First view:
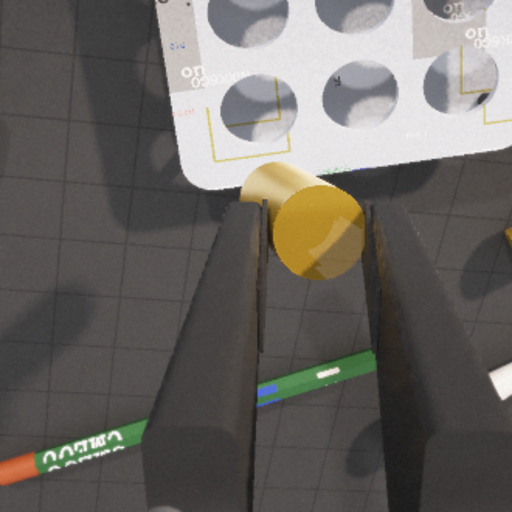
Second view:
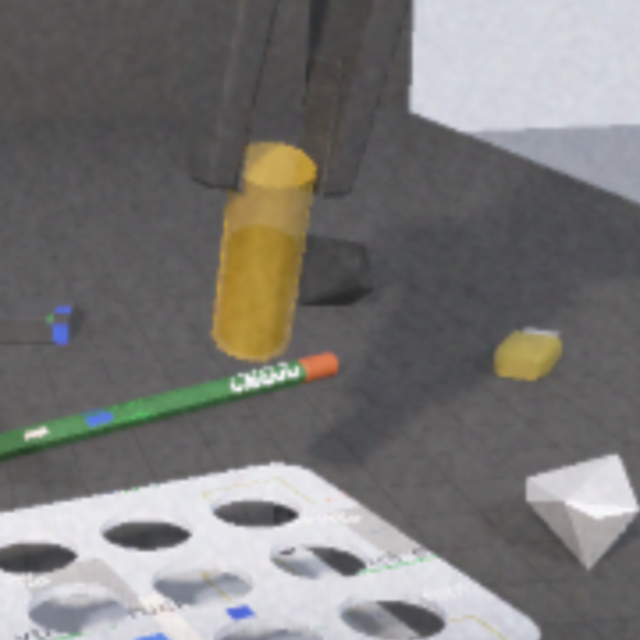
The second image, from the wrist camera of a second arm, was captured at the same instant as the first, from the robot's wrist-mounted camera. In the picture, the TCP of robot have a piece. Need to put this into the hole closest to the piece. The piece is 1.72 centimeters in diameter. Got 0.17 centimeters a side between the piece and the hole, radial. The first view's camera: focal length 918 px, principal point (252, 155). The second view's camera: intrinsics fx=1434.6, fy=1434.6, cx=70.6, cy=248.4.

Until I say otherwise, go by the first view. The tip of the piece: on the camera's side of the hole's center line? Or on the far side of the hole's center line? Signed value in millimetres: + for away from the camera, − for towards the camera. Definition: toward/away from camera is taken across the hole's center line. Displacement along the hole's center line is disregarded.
4
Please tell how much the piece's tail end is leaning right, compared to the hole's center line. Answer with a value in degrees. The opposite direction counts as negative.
7.7
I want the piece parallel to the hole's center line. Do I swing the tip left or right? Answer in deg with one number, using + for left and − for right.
-7.7
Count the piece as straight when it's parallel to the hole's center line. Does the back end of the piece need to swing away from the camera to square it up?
Yes
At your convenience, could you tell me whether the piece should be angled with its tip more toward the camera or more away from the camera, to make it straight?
Toward
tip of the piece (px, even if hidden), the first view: (276, 198)
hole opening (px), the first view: (259, 110)
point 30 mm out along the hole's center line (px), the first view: (272, 163)
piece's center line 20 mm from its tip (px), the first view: (292, 211)
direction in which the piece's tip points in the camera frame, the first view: [-0.14, -0.09, 0.99]
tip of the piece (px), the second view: (250, 339)
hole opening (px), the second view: (255, 508)
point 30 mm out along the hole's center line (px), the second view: (256, 383)
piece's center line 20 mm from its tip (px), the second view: (259, 267)
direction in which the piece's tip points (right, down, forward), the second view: [-0.03, 0.81, 0.58]
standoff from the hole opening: 39 mm
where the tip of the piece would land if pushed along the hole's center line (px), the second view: (249, 501)
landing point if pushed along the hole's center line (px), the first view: (258, 125)
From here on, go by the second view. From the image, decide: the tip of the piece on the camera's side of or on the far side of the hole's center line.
far side
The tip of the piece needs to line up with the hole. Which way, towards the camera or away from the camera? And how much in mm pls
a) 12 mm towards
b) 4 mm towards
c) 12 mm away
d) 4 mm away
b
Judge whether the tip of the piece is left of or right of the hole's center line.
left
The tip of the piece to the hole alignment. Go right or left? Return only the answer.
right
